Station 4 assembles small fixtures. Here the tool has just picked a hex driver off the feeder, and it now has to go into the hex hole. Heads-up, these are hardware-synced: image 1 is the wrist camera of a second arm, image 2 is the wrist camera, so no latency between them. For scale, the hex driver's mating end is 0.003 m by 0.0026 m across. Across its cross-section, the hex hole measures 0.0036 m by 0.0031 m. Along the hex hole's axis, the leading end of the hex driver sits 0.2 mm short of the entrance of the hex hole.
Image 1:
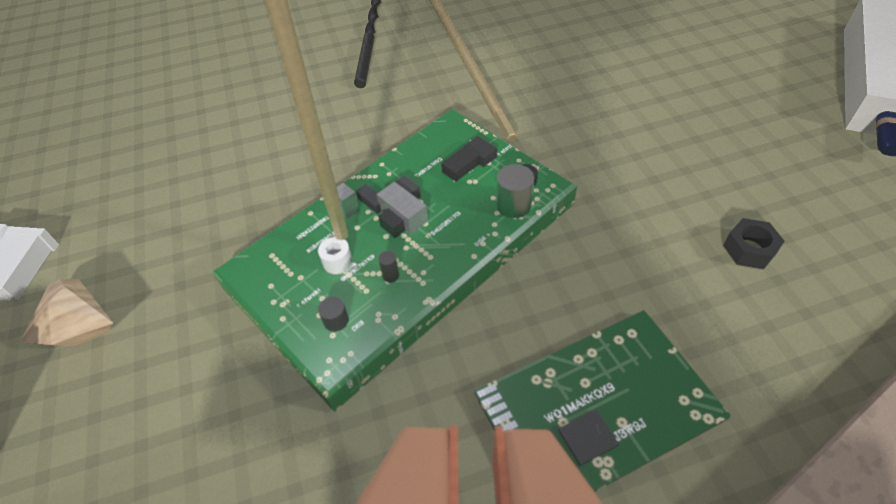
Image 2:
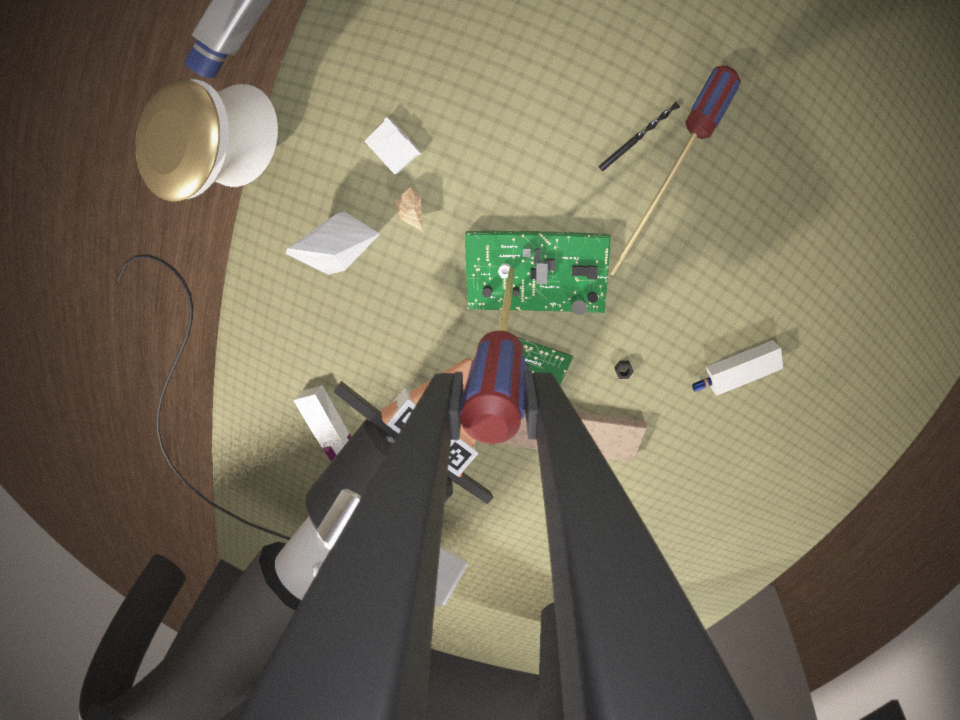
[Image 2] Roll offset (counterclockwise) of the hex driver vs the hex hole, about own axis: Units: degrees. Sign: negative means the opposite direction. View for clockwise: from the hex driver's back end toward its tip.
0
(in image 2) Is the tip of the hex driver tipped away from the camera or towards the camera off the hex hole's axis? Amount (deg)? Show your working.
Tip at (511, 269)
50 mm back along its center line: (506, 306)
If it were straight, that would be at (505, 304)
The difference has a component of 2.1 px away from the camera
At about 2.42 px/mm, that's 2.1 / 2.42 = 0.9 mm
Its back end leans asin(0.9 / 50) = 1° that way, so its tip points towards the camera
=> towards, 1°
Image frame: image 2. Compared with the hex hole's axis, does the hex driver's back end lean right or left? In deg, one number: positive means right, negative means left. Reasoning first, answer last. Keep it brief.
Tip at (511, 269)
50 mm back along its center line: (506, 306)
If it were straight, that would be at (505, 304)
The difference has a component of 1.1 px right
At about 2.6 px/mm, that's 1.1 / 2.6 = 0.4 mm
Its back end leans asin(0.4 / 50) = 0° that way
=> 0
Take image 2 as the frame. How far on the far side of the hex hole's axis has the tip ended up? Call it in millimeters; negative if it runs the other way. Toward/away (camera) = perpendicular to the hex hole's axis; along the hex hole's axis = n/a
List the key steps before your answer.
Image 2: tip at (511, 269), hex hole at (504, 271)
Image 1: tip at (341, 235), hex hole at (333, 248)
Let g be the gap along the axis, d the offset away from image 2's camera, and s the offset to the right in image 2
s ≈ 3.0 mm
In image 2 it looks -1.9 mm out along the axis: 0.28 g + 0.96 d - 0.02 s = -1.9
In image 1 it looks 2.1 mm out along the axis: 0.64 g - 0.75 d + 0.18 s = 2.1
Solving: g = 0.1 mm, d = -2.0 mm
=> -2.0
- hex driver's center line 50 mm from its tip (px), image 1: (280, 17)
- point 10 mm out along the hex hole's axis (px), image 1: (322, 217)
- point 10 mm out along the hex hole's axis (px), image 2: (503, 277)
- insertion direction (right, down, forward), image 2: [0.10, -0.46, 0.88]
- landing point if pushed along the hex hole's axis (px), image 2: (511, 269)
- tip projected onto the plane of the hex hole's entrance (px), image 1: (342, 236)
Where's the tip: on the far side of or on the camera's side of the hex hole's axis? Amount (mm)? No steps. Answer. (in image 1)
far side, 2.6 mm
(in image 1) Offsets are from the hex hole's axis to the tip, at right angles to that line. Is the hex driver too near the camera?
No
